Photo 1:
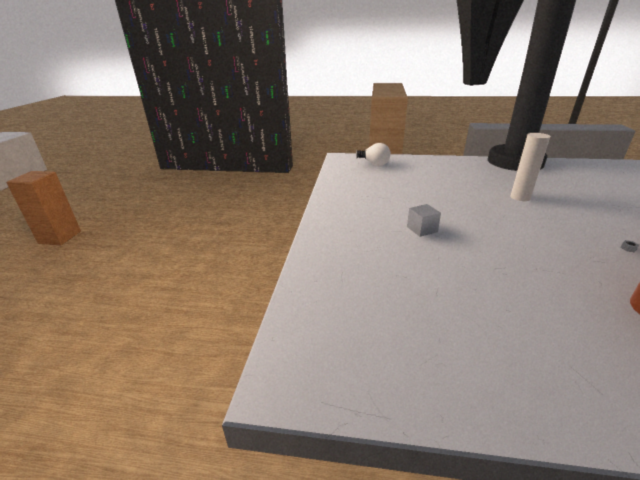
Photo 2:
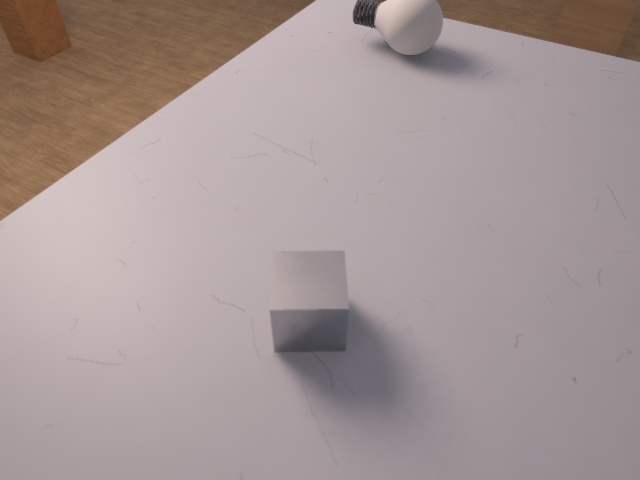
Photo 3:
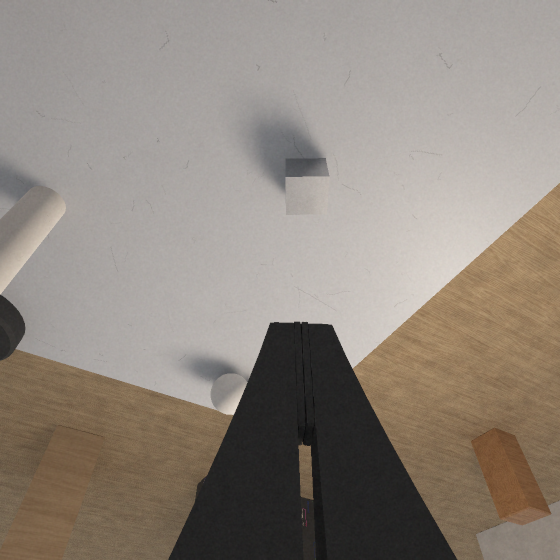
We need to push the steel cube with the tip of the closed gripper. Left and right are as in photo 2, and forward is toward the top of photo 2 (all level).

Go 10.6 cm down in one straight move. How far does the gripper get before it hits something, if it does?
All the way
